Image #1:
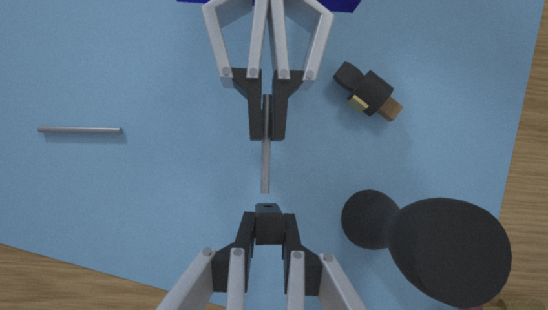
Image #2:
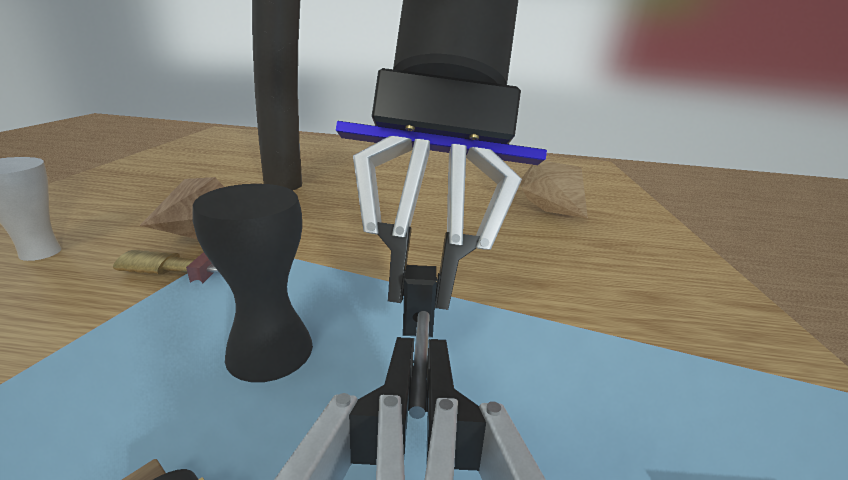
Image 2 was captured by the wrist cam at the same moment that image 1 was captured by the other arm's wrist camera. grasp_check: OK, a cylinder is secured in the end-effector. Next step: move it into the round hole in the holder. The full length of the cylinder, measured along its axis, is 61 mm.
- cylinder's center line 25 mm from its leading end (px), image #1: (265, 152)
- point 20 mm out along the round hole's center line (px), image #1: (268, 175)
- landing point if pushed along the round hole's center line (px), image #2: (424, 305)
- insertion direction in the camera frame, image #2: [0.02, -0.39, 0.92]
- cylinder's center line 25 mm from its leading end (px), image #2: (421, 348)
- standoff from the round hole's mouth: 10 mm
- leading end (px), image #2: (423, 315)
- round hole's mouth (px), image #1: (268, 206)
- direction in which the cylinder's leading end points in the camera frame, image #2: [0.04, -0.38, 0.92]

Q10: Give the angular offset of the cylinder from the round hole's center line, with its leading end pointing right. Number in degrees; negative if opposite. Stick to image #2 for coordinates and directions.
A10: 1

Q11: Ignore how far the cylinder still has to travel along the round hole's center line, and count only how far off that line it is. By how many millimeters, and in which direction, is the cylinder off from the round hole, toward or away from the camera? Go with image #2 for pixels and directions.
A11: 7 mm toward the camera

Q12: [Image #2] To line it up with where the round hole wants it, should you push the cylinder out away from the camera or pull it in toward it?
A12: Push out
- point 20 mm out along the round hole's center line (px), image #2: (416, 341)
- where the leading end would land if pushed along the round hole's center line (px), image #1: (264, 208)
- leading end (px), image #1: (264, 193)
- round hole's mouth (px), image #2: (418, 317)
